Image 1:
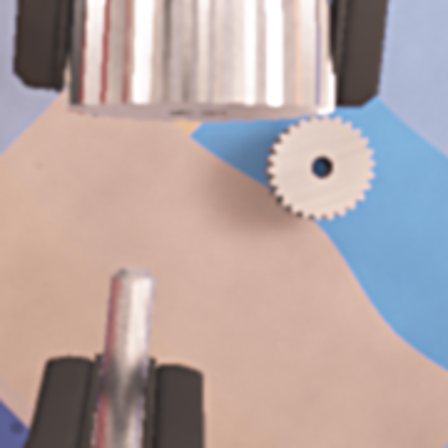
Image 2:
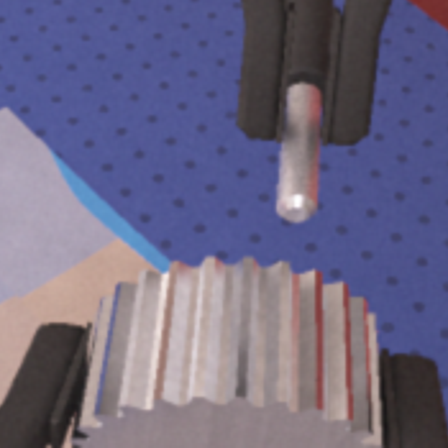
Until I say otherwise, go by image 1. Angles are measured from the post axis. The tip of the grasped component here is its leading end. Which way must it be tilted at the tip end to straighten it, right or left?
left

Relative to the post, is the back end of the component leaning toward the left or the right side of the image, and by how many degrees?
Toward the left side, 3 degrees

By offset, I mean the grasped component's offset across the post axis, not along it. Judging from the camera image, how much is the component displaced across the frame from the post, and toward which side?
7 mm toward the right

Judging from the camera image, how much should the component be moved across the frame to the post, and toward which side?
7 mm toward the left
